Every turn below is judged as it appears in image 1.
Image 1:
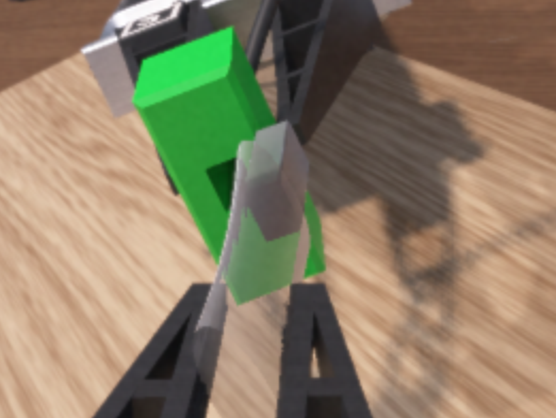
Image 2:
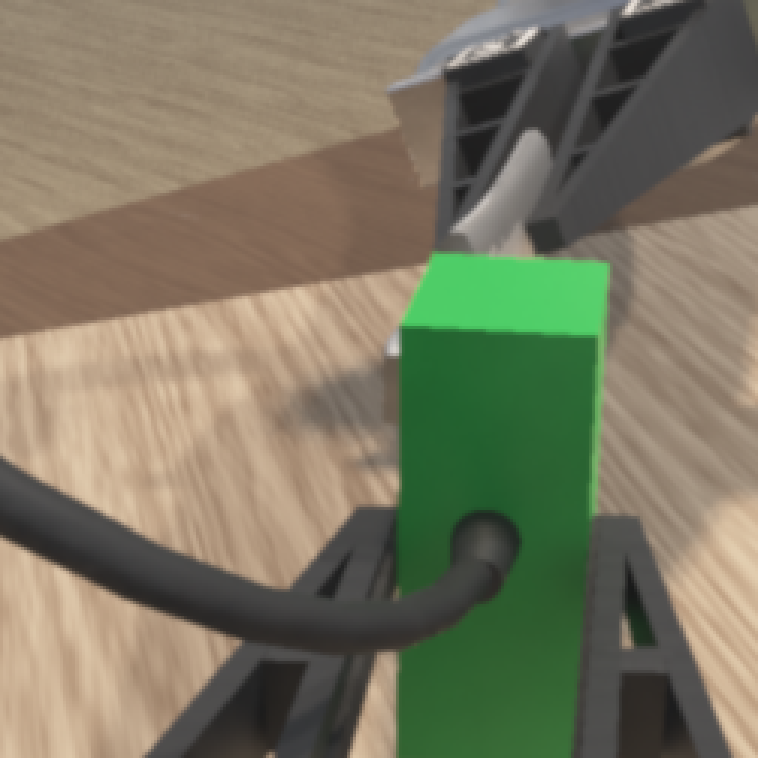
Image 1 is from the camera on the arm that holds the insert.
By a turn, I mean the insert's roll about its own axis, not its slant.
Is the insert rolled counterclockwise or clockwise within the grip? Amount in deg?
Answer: Counterclockwise, 23.2°
